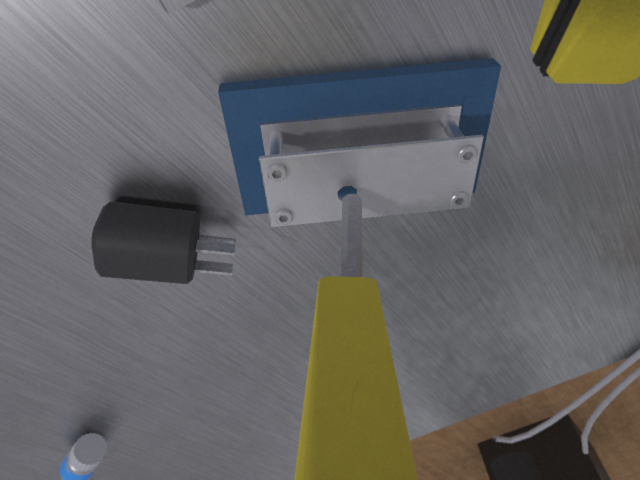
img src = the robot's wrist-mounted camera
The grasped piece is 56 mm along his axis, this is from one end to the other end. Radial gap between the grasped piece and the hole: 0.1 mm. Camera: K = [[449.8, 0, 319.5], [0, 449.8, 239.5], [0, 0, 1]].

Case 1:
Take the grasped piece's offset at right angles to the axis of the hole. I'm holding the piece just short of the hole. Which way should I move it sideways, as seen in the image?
Left.
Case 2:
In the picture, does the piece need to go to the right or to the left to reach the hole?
It needs to go to the left.
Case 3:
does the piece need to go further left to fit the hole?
yes
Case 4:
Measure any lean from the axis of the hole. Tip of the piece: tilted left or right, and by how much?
Right by 9.5°
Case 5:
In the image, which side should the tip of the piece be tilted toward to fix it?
Left
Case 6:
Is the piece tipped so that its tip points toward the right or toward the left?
Its tip points toward the right.
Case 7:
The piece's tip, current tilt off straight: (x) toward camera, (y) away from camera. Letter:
x
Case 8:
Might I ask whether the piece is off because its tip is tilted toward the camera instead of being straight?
Yes
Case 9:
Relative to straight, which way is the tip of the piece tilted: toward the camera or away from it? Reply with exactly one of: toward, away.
toward
